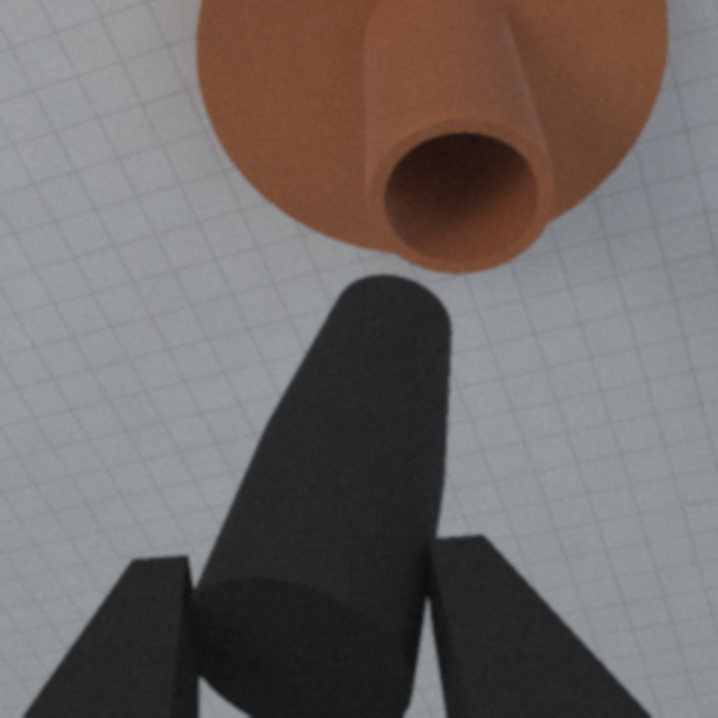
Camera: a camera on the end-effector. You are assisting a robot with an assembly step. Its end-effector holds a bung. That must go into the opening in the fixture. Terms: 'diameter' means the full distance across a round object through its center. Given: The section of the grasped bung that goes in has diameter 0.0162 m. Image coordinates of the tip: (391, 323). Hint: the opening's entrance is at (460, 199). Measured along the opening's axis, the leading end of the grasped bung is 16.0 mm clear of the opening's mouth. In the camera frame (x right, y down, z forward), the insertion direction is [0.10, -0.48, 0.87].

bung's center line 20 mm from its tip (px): (351, 464)
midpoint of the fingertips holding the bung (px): (310, 578)
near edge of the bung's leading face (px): (386, 274)
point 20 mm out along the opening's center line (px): (477, 308)
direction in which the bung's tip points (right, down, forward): [0.29, -0.48, 0.83]
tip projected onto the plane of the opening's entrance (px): (388, 237)
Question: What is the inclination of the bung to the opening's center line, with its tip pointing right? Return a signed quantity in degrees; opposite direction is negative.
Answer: 12
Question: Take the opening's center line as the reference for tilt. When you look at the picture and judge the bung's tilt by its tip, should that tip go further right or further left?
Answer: The tip should go further left.
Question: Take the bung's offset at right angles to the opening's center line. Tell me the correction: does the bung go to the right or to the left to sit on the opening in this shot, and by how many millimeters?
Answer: To the right, 8 millimeters
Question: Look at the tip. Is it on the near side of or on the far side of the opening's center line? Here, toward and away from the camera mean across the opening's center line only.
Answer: far side
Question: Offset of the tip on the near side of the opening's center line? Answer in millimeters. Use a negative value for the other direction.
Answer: -4
